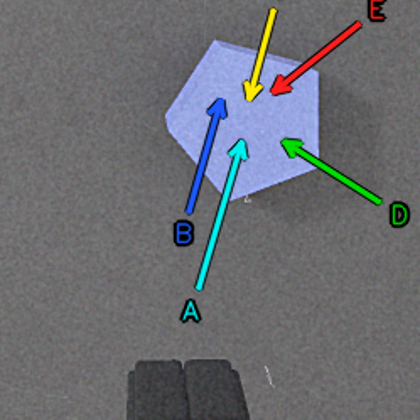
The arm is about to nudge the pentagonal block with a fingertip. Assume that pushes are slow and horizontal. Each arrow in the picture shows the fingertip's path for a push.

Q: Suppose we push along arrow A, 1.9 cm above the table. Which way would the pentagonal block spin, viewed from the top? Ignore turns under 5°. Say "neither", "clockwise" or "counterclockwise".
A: neither
